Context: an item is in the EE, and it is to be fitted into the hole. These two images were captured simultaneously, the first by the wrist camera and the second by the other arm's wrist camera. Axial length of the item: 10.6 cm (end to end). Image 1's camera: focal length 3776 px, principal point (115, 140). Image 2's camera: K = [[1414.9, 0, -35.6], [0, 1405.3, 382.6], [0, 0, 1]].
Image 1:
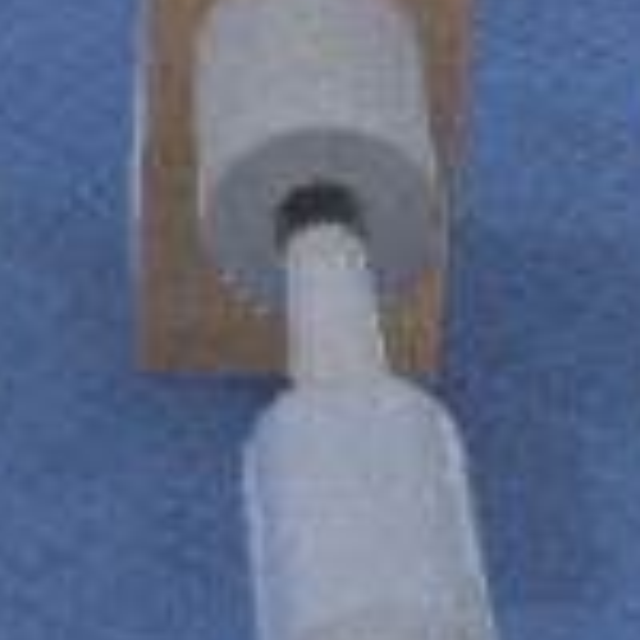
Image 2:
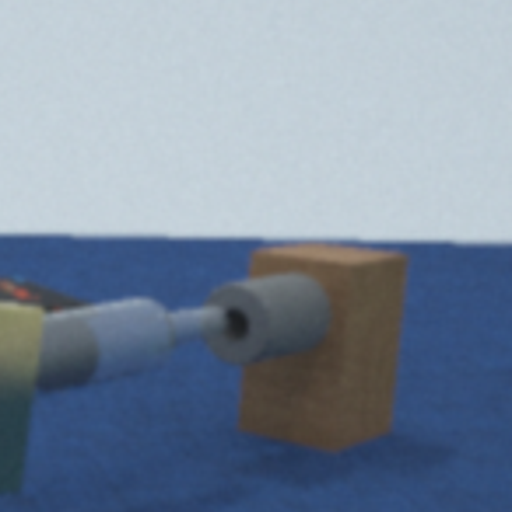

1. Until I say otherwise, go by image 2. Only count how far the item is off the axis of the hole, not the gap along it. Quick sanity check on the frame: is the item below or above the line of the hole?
Above
